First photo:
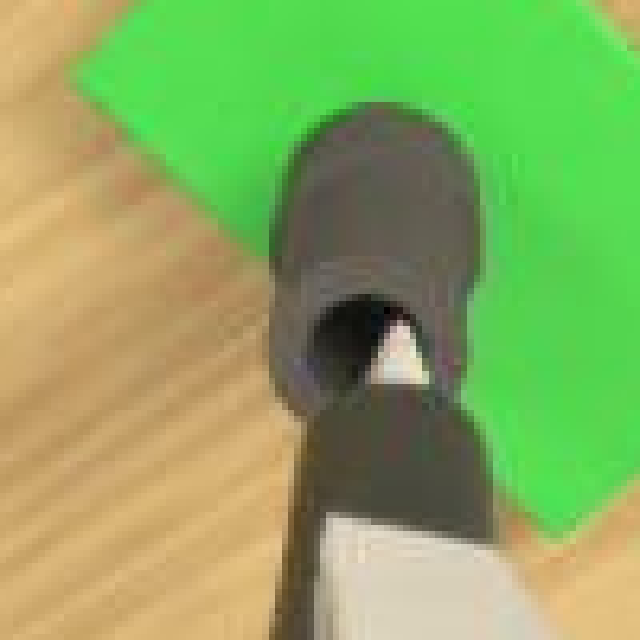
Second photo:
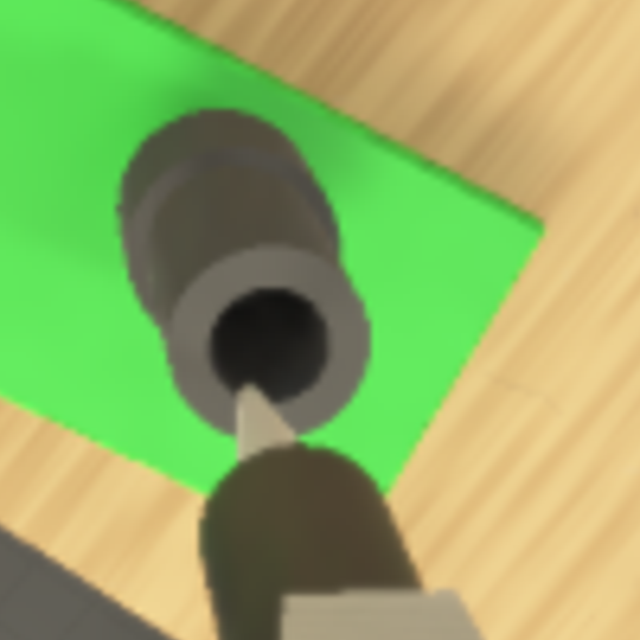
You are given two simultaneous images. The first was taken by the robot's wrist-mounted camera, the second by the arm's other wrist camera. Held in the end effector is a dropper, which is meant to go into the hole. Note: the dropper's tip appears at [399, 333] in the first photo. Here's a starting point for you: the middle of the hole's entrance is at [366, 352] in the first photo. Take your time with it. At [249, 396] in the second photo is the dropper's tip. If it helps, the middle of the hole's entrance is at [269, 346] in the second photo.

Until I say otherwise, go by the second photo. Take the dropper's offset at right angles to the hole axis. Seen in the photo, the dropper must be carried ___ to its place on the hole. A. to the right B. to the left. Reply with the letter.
A

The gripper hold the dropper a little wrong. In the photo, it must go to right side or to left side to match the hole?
Right side

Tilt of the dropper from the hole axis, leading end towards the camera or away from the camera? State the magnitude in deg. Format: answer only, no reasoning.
0°

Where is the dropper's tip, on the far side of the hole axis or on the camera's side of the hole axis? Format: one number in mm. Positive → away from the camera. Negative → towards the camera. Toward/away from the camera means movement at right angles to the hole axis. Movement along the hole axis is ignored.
2.8

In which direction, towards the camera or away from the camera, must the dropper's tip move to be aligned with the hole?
towards
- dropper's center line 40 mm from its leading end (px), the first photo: [391, 511]
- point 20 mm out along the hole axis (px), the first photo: [359, 433]
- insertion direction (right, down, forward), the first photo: [0.09, -0.30, 0.95]
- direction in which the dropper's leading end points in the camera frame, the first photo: [0.09, -0.30, 0.95]
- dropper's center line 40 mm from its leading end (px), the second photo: [307, 575]
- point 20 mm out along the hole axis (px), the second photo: [297, 419]
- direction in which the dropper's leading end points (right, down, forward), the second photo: [-0.09, -0.30, 0.95]
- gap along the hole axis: 3.1 mm
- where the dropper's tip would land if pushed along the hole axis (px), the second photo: [245, 385]
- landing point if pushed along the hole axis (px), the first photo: [400, 322]

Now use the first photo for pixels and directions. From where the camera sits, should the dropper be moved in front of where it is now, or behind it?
behind
